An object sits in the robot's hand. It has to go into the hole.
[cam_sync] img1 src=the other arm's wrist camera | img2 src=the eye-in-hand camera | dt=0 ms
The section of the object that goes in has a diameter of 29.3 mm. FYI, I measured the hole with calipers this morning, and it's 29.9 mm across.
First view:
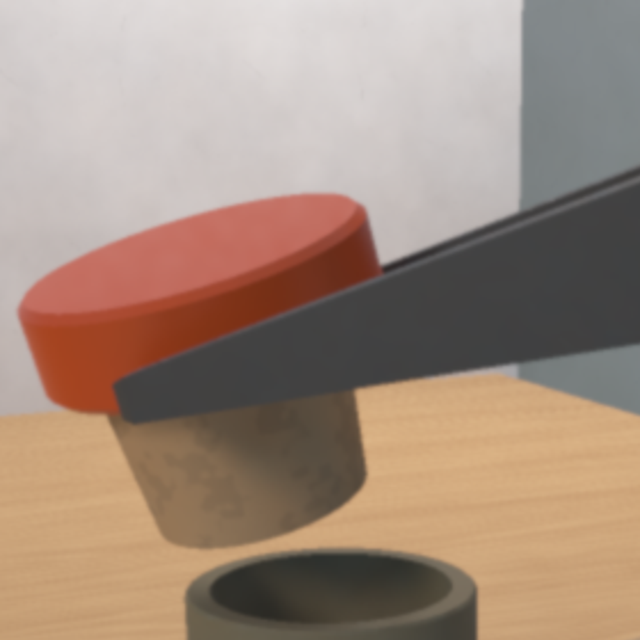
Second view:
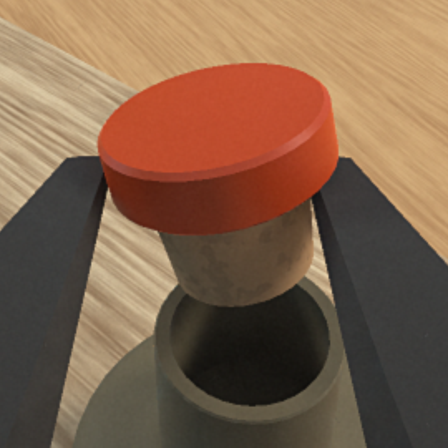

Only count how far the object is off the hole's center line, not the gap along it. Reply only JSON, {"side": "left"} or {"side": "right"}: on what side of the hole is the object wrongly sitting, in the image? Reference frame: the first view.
{"side": "left"}
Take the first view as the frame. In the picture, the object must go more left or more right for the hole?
More right
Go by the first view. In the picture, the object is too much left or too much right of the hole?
Too much left
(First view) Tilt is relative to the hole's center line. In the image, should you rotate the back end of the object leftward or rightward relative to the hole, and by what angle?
Rightward, 13°
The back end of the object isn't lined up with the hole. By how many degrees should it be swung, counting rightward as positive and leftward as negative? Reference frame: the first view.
+13°
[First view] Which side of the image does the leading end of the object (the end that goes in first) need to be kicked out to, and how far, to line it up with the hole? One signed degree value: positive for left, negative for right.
13°
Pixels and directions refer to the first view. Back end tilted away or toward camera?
toward
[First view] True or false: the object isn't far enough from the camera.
False
